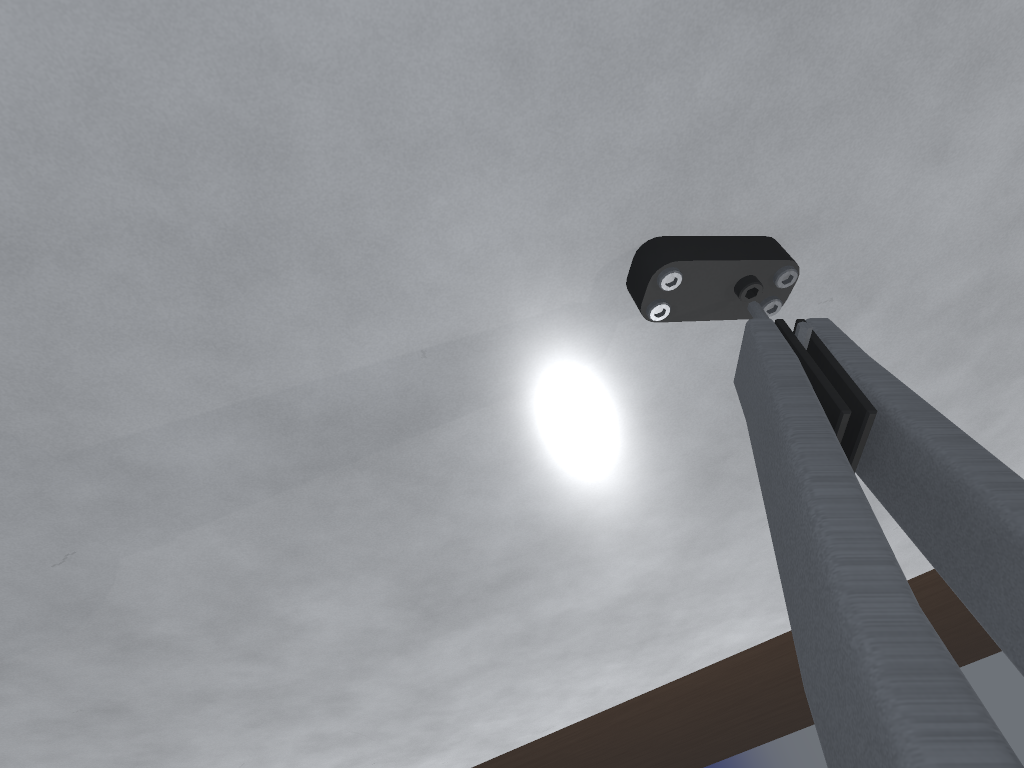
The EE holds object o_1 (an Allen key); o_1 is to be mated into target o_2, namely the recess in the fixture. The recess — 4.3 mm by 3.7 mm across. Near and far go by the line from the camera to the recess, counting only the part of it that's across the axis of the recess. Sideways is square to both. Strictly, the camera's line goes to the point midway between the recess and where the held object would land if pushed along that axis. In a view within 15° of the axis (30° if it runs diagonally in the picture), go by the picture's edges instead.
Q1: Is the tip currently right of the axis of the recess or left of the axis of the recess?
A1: Left

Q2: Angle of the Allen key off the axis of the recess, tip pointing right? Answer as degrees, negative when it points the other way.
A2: 1.5

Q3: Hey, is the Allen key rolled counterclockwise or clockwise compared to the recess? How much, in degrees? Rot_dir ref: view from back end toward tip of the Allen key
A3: Unclear from this view: probably between 13.0° clockwise and 17.0° counterclockwise. A closer look or another angle would help.

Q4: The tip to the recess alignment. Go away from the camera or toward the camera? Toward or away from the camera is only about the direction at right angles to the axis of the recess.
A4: Toward

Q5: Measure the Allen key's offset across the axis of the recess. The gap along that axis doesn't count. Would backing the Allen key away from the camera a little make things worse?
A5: Yes

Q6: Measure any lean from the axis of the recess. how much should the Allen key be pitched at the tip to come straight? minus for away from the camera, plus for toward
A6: +17.2°

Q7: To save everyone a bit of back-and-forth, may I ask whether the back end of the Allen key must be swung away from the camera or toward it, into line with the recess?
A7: Away

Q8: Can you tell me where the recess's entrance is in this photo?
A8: (751, 293)

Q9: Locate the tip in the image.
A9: (753, 305)

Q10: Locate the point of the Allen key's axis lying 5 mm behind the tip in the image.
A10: (758, 313)

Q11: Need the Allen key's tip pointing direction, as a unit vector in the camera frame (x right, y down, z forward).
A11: [0.00, -0.55, 0.83]

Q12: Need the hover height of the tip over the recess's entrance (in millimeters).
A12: 2.1

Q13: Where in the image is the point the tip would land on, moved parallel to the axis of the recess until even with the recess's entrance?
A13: (749, 301)

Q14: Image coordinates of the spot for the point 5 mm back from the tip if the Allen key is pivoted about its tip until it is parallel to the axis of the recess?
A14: (761, 316)
